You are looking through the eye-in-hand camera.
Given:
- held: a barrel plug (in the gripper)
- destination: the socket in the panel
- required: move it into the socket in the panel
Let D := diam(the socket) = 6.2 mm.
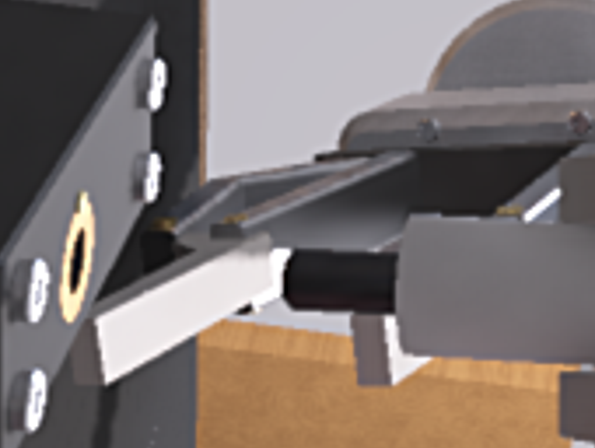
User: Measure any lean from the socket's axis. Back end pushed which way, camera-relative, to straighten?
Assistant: Away from the camera.

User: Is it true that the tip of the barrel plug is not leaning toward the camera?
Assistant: Yes

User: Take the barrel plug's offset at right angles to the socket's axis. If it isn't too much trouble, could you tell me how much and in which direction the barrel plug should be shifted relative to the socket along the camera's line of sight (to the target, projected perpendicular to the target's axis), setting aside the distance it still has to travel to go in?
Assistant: 4.4 mm away from the camera

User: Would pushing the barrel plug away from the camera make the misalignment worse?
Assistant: No

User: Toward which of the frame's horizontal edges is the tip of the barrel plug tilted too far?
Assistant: Toward the bottom edge

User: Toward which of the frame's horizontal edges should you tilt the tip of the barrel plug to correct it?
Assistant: Toward the top edge

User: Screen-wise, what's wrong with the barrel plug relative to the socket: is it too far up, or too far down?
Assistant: It's too far up on the screen.

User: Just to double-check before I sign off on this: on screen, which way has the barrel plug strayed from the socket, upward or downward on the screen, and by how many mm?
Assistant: Upward, 0.9 mm

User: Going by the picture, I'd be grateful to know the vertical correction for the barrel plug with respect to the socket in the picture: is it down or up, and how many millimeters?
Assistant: Down, 0.9 mm
